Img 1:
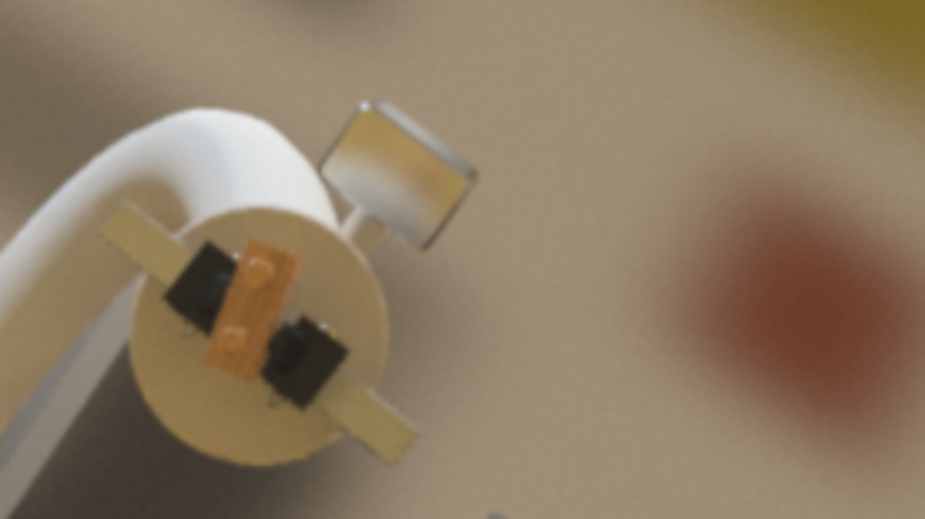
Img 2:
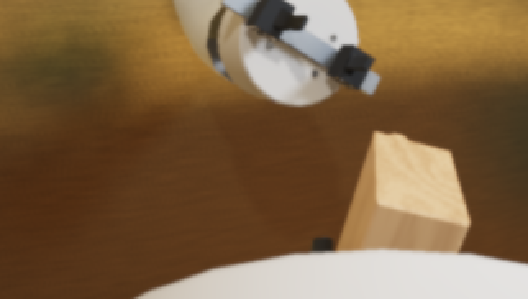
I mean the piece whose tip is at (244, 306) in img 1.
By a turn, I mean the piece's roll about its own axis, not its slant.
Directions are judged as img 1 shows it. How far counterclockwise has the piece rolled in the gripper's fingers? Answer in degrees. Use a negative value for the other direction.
17
